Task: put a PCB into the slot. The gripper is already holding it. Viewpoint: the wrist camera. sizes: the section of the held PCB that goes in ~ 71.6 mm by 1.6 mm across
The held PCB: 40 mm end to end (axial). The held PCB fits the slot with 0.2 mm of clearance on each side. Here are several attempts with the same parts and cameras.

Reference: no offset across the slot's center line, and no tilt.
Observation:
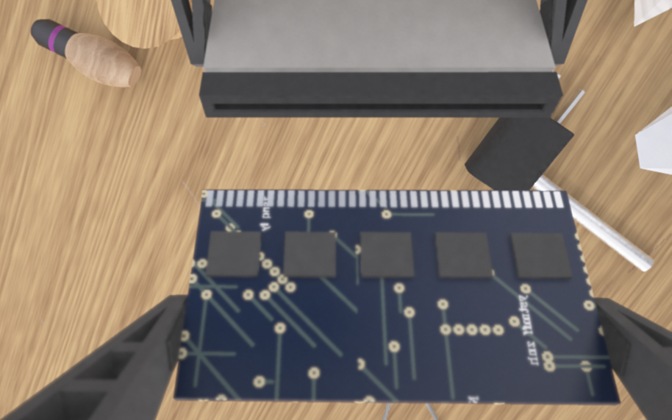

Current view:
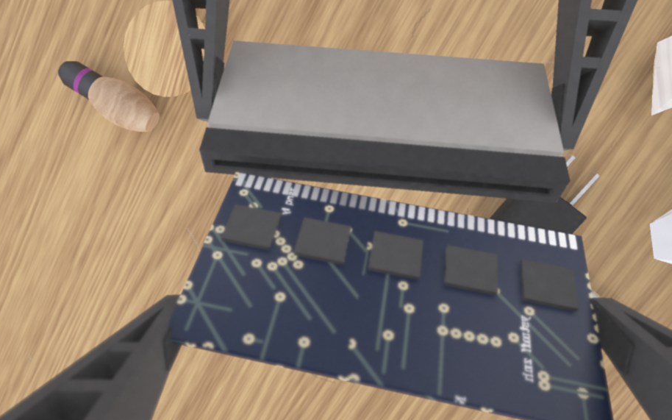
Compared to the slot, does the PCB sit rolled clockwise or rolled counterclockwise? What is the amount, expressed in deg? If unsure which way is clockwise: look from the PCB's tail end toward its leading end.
2 degrees clockwise

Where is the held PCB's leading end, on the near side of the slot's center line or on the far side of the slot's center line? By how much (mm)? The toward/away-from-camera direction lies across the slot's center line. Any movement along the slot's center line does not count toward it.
1 mm to the far side

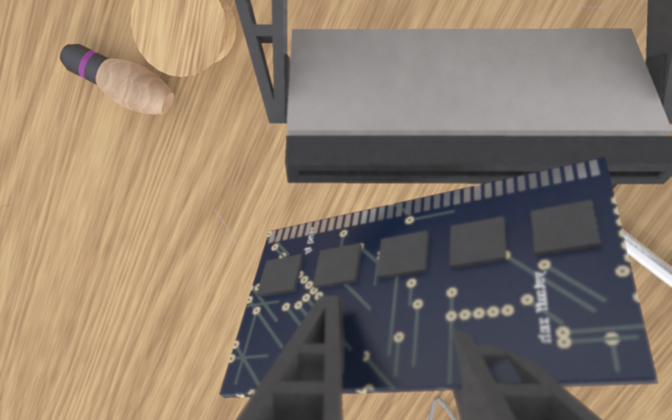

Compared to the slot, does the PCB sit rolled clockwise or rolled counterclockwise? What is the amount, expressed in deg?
30 degrees counterclockwise

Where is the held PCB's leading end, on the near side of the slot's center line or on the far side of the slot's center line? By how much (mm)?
1 mm to the far side

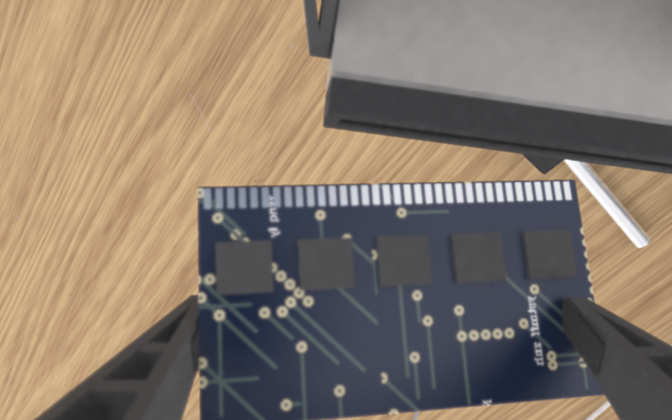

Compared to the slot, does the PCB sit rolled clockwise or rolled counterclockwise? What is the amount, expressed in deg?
1 degree clockwise

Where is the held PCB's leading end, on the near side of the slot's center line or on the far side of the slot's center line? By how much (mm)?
8 mm to the near side
